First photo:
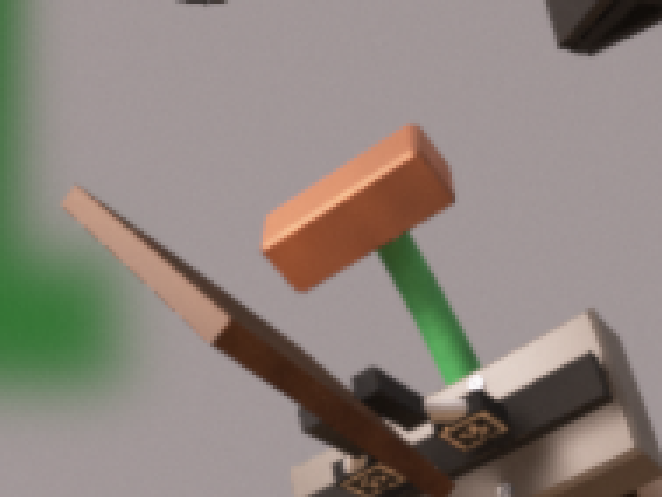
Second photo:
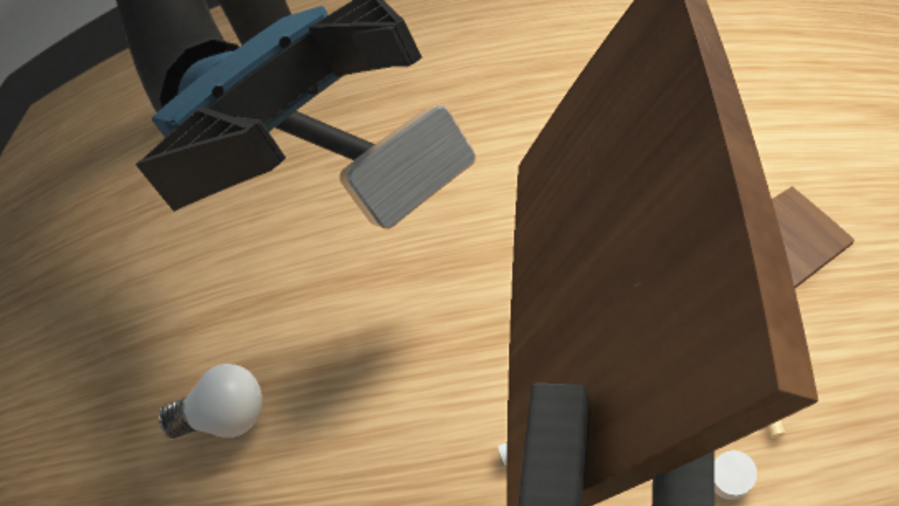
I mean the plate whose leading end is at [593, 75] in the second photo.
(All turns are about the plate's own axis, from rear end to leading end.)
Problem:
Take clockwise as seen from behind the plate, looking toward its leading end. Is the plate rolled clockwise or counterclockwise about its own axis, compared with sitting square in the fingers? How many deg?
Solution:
Clockwise, 31.1°

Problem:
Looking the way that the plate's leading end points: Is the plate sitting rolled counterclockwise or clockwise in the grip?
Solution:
Clockwise

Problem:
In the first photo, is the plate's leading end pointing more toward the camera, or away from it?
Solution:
Toward
